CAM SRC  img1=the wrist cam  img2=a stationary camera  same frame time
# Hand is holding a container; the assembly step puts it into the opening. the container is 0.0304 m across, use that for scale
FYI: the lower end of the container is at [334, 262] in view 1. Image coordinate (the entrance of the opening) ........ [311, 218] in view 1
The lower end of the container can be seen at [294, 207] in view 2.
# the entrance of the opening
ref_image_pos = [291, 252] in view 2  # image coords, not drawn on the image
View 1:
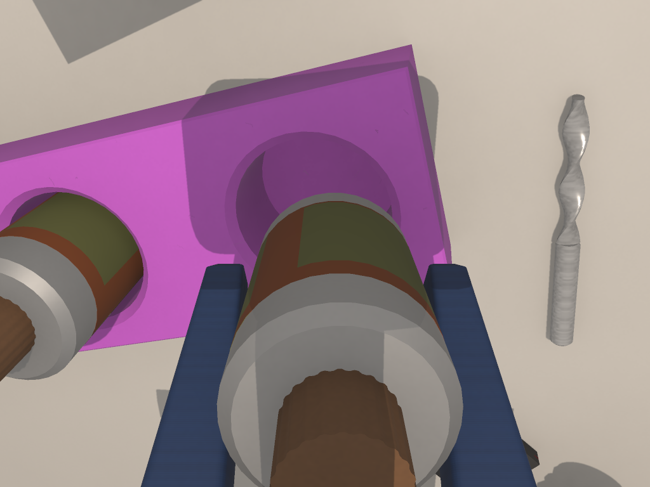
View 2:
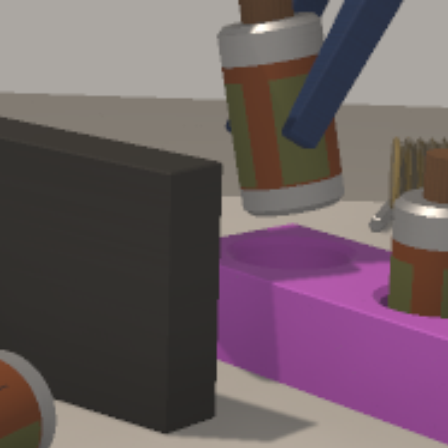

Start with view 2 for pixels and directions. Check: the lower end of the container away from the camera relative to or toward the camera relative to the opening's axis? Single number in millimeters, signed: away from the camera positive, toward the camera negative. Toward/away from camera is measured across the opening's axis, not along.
7.9
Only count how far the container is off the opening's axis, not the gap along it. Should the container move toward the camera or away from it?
toward
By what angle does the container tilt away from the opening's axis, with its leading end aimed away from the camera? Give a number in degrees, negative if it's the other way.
-4
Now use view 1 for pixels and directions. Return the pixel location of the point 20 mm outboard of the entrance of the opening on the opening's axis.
[293, 261]
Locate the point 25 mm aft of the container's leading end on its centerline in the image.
[336, 316]
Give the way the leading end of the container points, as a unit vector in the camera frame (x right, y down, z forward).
[0.00, -0.33, 0.94]
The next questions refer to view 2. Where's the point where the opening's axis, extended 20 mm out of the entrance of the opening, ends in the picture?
[294, 185]
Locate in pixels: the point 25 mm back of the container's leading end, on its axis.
[282, 122]
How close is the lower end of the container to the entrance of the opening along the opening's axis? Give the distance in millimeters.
11.8 mm
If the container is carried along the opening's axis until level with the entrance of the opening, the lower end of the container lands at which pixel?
[293, 245]
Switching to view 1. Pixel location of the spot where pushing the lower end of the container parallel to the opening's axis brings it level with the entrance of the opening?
[341, 237]
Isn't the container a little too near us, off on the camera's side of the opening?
No
